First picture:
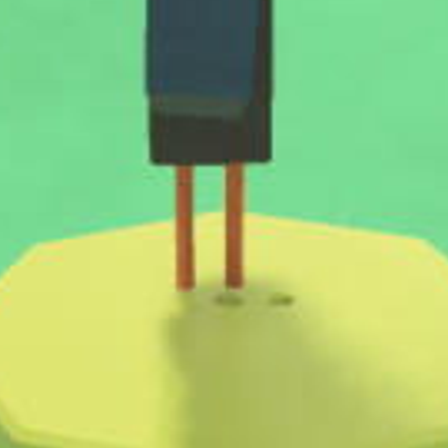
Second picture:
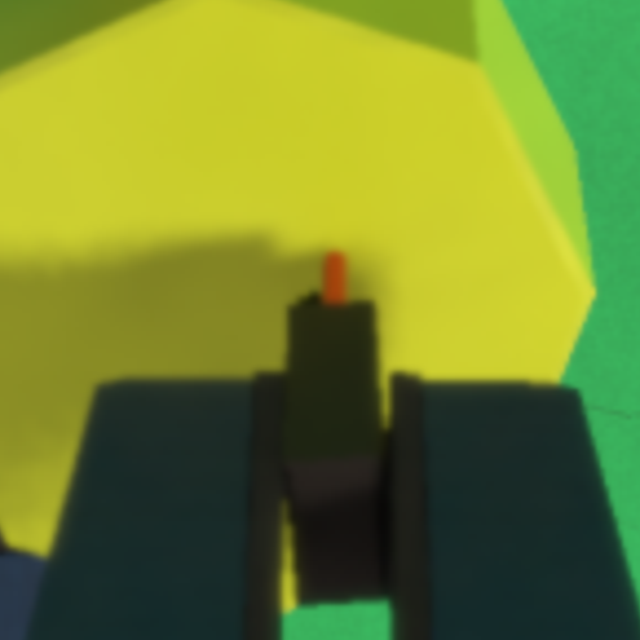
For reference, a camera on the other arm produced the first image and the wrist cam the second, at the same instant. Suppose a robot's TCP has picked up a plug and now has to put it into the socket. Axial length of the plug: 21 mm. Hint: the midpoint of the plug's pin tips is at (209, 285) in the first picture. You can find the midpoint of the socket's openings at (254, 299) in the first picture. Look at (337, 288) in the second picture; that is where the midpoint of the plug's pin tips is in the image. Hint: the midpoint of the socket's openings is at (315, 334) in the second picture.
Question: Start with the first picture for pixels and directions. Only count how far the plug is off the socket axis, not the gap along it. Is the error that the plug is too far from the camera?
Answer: Yes
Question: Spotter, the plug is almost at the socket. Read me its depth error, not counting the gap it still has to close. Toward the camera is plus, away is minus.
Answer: -1 mm
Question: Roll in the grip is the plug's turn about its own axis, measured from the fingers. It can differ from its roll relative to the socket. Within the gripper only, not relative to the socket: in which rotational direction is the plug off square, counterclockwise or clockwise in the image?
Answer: Counterclockwise
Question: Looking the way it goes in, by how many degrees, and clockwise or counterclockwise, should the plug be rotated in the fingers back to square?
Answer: It should be rotated 5° clockwise back to square.
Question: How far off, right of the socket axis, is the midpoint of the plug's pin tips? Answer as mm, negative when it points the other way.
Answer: -2
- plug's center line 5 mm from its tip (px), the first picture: (209, 196)
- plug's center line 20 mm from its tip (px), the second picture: (336, 523)
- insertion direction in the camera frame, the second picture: [0.00, -0.35, 0.94]
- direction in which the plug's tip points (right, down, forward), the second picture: [0.00, -0.35, 0.94]
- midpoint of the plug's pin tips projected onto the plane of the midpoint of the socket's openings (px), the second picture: (337, 284)
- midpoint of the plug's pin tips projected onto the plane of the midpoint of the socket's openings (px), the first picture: (209, 290)
